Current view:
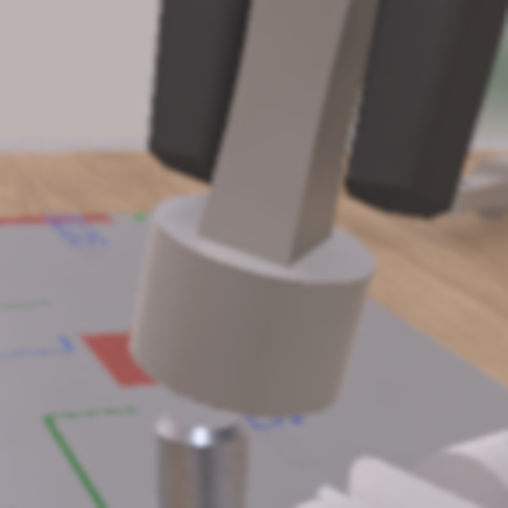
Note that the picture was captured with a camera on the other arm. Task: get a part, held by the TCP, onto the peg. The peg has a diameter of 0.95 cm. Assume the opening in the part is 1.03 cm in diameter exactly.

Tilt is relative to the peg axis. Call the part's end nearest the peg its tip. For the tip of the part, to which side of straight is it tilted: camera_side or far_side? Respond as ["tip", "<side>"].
["tip", "far_side"]

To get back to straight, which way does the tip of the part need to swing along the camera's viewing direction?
Toward the camera

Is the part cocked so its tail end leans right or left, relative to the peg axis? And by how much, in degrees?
10 degrees right

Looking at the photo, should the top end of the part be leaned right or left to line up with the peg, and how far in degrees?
Left, 10°

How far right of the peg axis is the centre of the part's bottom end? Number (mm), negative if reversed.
3.1

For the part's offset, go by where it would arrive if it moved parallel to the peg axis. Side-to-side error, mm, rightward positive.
3.1 mm

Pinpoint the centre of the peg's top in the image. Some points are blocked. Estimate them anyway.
(203, 416)

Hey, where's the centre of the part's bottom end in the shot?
(236, 368)

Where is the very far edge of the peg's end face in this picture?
(203, 403)

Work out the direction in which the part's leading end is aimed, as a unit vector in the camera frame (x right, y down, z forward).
[-0.25, 0.84, 0.49]

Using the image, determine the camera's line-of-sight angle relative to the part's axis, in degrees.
67

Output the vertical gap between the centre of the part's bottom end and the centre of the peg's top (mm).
5.8

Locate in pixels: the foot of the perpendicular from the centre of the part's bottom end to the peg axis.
(204, 359)

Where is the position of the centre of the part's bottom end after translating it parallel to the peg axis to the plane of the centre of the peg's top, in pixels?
(234, 425)

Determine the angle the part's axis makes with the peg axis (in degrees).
12
